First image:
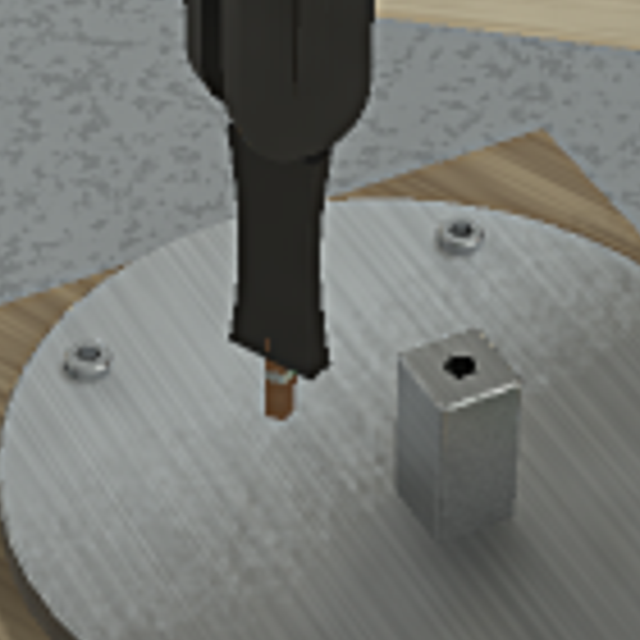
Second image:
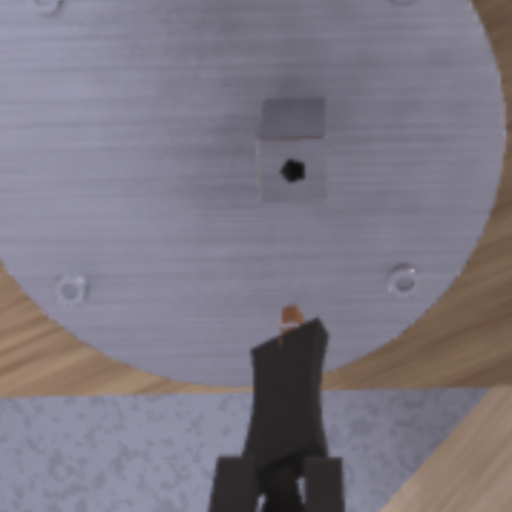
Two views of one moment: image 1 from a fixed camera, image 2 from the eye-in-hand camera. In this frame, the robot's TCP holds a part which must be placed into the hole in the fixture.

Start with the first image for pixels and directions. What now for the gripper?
Turn the part 26° clockwise, as seen from its back end. Shift the part 20 mm right and 10 mm farther from the camera. Then guide it straight in.
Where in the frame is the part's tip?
(279, 410)
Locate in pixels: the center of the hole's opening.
(460, 366)
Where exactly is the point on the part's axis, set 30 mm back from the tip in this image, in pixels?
(279, 202)
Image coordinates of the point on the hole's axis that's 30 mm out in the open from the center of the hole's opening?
(469, 160)
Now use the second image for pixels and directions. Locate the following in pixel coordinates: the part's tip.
(291, 313)
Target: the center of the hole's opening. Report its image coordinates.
(293, 171)
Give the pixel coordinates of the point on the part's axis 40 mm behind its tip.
(282, 478)
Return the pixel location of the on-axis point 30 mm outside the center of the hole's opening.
(286, 255)
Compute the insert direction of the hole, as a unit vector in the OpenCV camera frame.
[0.00, -0.24, 0.97]
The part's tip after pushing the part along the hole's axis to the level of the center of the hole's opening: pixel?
(291, 307)
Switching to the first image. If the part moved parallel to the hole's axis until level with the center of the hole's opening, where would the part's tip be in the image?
(279, 423)
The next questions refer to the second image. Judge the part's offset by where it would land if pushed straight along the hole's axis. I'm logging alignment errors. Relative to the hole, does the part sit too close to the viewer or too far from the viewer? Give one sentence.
It sits too far from the viewer.
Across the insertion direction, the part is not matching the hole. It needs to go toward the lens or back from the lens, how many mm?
Toward the lens, 23 mm.
